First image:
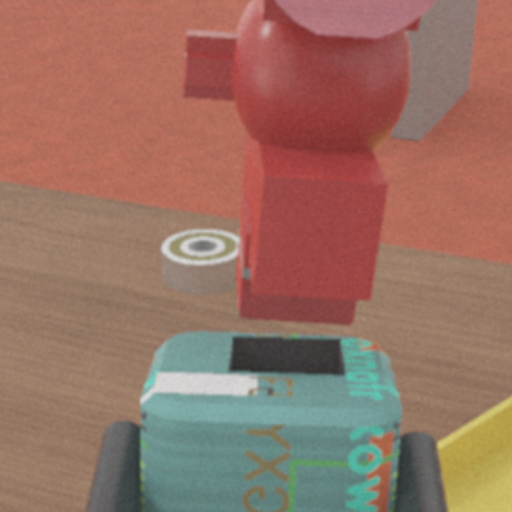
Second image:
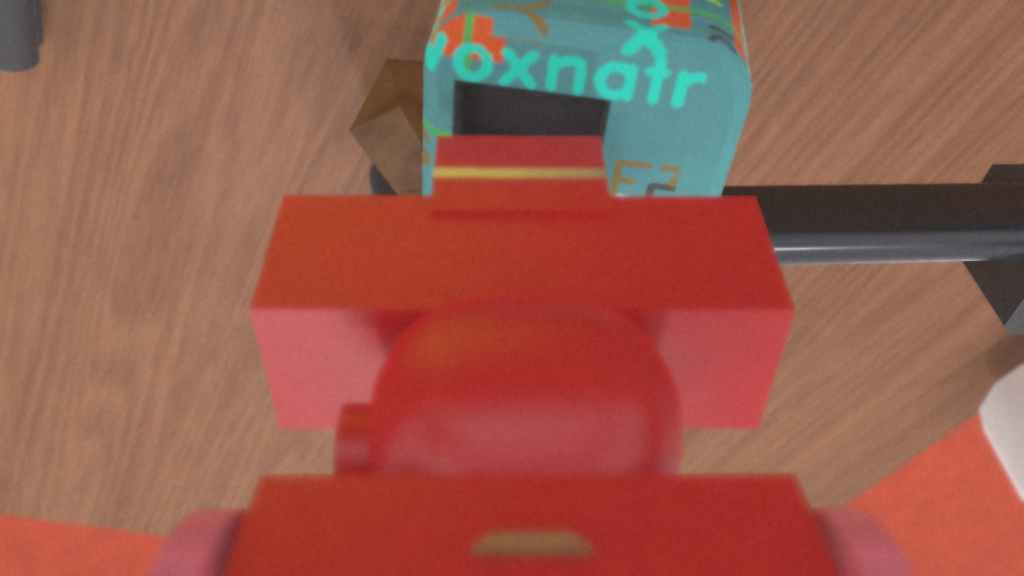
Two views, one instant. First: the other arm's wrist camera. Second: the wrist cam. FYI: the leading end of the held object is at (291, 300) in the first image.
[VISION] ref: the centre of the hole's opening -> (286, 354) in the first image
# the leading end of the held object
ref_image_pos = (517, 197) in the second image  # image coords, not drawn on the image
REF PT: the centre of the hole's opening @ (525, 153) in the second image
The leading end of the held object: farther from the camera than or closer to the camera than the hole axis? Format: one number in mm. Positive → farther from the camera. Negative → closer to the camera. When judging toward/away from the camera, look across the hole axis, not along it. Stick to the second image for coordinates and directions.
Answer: -0.4
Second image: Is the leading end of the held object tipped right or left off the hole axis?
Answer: Left
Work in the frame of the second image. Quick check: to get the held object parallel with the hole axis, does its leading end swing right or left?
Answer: Right
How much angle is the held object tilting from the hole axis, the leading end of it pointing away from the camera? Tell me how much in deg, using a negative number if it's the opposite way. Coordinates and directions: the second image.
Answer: 4
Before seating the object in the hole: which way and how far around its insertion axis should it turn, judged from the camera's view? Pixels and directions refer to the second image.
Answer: clockwise 4°
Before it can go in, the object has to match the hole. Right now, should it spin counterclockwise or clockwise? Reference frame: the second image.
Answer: clockwise
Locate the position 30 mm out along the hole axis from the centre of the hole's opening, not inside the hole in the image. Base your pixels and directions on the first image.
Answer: (295, 151)
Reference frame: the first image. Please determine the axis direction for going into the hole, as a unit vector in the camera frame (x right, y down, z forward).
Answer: [-0.01, 0.92, 0.39]
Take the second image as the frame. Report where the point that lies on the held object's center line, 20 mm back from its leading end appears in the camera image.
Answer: (520, 331)
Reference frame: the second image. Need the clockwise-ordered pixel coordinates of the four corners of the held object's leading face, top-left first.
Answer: (441, 135), (595, 136), (585, 253), (447, 253)
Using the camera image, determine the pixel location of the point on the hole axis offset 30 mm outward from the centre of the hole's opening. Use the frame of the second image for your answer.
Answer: (493, 355)
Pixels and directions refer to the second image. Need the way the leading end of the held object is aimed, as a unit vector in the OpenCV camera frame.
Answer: [-0.01, -0.67, 0.74]
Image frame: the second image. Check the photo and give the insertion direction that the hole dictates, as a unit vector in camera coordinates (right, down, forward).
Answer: [0.11, -0.71, 0.70]
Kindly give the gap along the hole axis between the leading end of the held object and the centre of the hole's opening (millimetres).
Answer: 8.4
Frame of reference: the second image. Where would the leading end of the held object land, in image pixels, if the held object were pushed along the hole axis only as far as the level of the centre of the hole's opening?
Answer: (525, 150)
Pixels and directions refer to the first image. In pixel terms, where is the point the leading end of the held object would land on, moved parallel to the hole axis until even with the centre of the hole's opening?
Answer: (289, 354)
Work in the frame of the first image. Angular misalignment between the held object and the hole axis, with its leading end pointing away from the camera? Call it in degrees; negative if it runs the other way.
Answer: 6
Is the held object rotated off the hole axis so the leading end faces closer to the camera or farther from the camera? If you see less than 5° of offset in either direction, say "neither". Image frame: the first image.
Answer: Farther
